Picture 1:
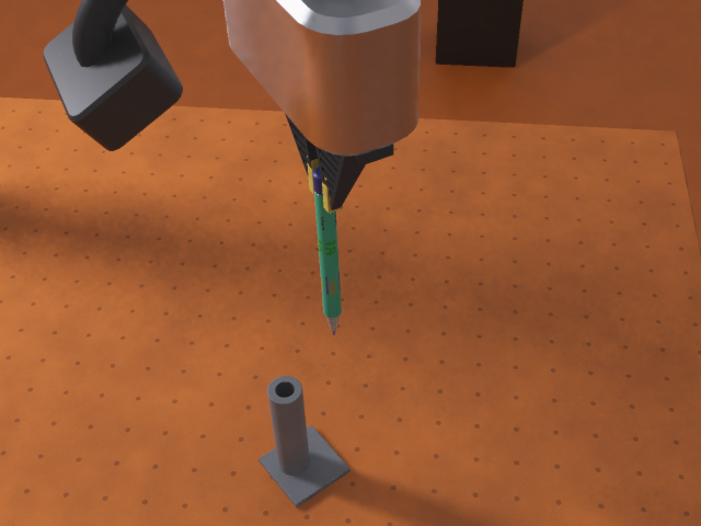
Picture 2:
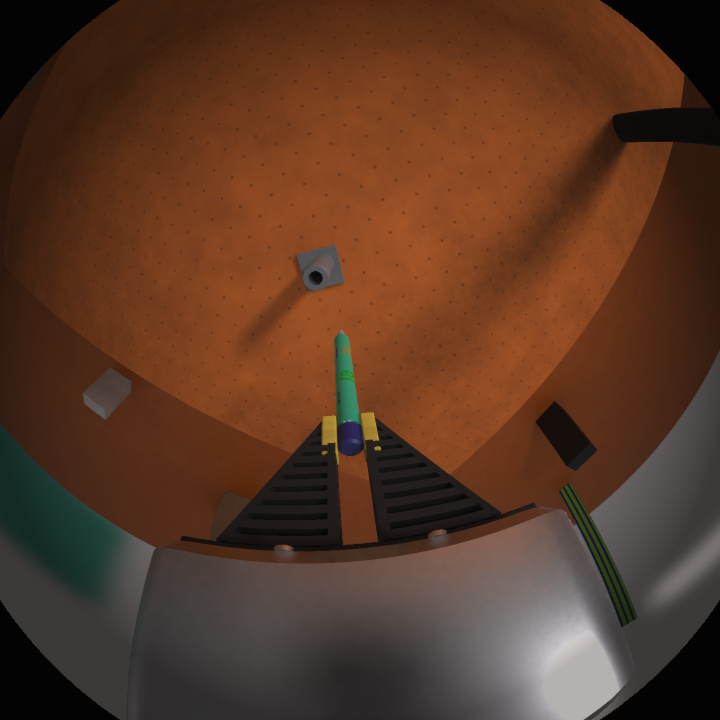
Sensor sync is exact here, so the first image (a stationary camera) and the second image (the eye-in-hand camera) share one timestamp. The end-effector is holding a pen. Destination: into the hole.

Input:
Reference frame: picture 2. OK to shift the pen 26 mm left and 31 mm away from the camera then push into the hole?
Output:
Not yet. That move goes the wrong way. Swing the pen's rear end 3° left, pivoting on its leading end. Move the pen 26 mm left and 31 mm towards the camera. Then guide it straight in.
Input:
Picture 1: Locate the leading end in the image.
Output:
(334,334)
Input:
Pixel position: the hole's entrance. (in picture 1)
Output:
(284,389)
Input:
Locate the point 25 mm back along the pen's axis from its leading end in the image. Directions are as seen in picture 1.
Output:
(331,302)
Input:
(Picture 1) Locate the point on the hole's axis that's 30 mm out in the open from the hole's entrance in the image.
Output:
(280,353)
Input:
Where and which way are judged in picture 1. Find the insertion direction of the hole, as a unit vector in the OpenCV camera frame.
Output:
[0.02, 0.69, 0.72]
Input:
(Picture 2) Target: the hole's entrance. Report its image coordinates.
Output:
(315,278)
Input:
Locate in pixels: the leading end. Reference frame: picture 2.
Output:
(340,329)
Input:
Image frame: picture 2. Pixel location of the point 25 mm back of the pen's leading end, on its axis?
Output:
(341,344)
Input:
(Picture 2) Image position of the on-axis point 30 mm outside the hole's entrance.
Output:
(309,288)
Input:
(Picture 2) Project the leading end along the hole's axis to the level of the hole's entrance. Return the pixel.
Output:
(340,325)
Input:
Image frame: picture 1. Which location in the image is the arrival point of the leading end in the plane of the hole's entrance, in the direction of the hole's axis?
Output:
(334,343)
